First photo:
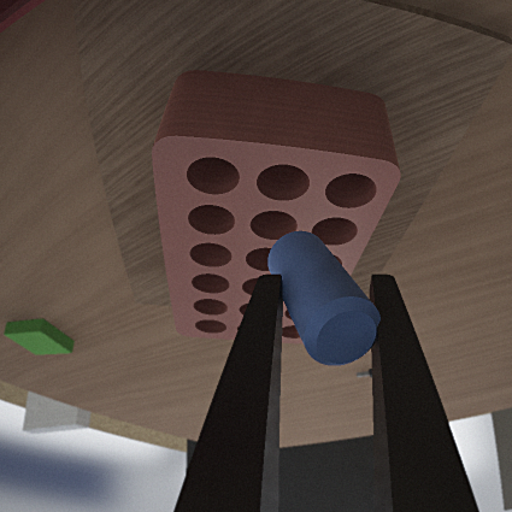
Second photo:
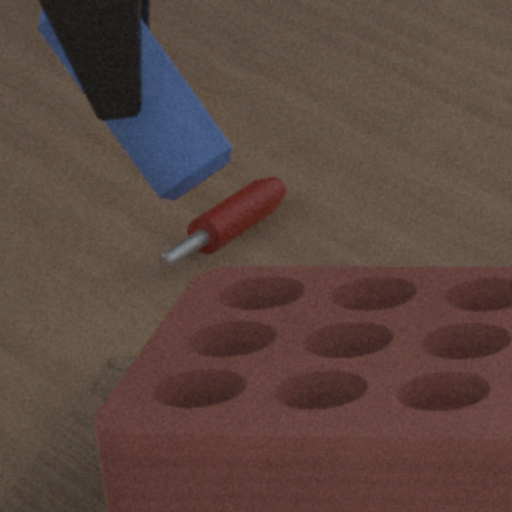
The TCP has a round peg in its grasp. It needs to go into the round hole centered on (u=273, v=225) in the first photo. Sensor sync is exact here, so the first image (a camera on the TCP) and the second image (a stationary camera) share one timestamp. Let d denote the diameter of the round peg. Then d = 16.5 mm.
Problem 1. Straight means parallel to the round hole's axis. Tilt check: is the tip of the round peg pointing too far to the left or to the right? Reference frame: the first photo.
left

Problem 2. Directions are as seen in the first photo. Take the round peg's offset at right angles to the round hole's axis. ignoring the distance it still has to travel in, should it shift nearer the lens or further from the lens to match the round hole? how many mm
further from the lens, 24.8 mm

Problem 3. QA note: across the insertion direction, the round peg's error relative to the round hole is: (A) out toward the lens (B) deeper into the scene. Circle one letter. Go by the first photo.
A

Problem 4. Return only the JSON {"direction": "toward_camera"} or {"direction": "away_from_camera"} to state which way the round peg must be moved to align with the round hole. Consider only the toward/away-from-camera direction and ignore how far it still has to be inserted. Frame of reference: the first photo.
{"direction": "away_from_camera"}

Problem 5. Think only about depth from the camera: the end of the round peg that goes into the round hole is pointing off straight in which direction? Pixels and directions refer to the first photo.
Away from the camera

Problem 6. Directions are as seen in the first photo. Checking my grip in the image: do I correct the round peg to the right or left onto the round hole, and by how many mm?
Left, 7.0 mm

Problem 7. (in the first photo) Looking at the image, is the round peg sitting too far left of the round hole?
No
